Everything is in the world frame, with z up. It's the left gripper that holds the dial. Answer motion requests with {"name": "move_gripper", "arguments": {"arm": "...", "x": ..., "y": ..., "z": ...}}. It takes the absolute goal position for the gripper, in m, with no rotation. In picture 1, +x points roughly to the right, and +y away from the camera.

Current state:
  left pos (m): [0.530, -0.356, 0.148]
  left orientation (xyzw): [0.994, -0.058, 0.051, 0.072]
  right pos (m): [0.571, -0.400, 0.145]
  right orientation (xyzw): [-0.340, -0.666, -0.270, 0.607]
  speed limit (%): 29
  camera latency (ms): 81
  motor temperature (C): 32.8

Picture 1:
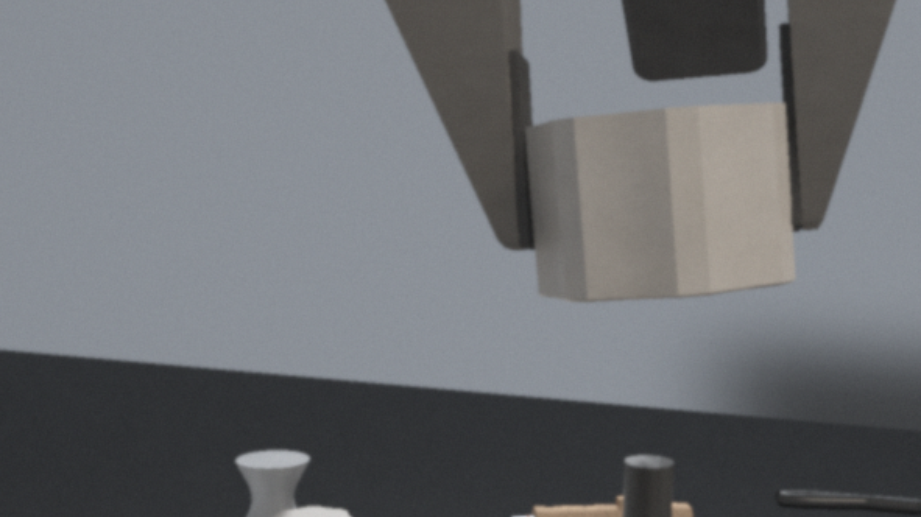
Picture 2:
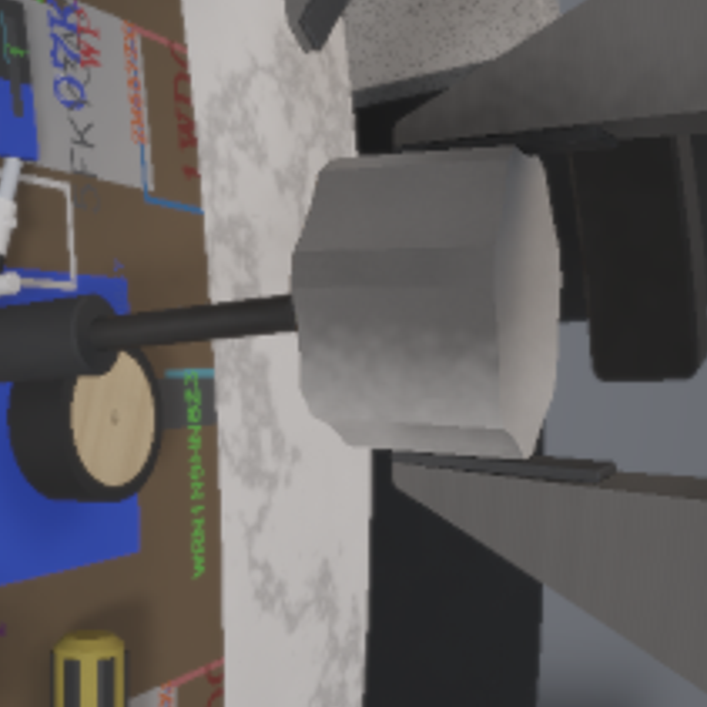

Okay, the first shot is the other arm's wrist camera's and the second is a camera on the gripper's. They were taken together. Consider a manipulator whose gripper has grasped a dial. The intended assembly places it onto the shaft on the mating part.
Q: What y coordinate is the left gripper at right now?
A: -0.356

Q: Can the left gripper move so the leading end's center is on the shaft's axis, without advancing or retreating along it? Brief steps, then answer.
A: Now at [0.530, -0.356, 0.148]
Move by [-0.002, -0.020, 0.000]
x: 0.530 - 0.002 = 0.528
y: -0.356 - 0.020 = -0.376
z: 0.148 + 0.000 = 0.148
=> {"name": "move_gripper", "arguments": {"arm": "left", "x": 0.528, "y": -0.376, "z": 0.148}}
